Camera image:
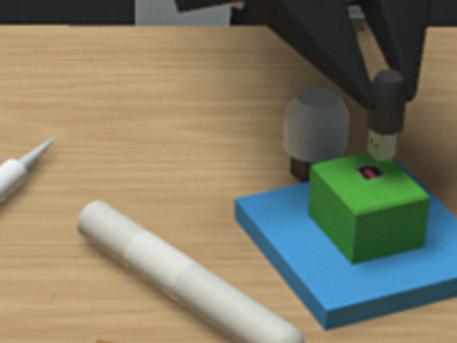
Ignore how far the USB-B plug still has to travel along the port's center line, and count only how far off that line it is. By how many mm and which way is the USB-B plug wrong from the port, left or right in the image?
3.5 mm right

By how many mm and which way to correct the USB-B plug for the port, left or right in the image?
3.5 mm left
